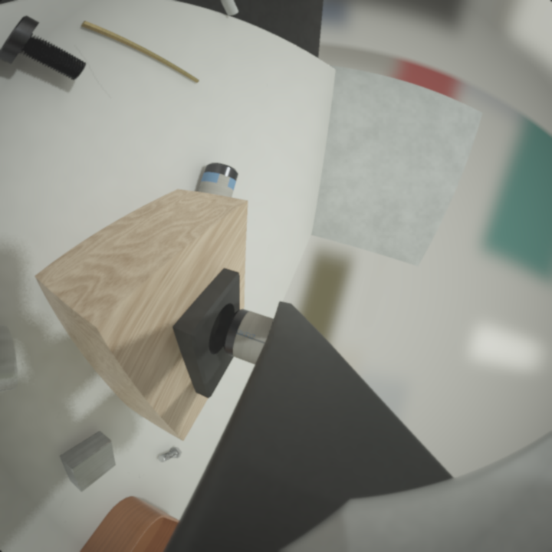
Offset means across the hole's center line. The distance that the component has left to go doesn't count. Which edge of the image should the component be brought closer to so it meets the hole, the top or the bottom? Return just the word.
bottom
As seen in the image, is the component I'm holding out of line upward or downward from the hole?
upward
